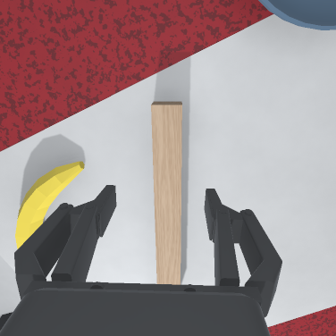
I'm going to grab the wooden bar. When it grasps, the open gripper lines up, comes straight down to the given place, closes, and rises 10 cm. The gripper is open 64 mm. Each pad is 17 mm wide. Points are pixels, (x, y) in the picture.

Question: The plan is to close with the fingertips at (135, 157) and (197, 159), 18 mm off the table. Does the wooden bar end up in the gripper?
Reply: Yes.
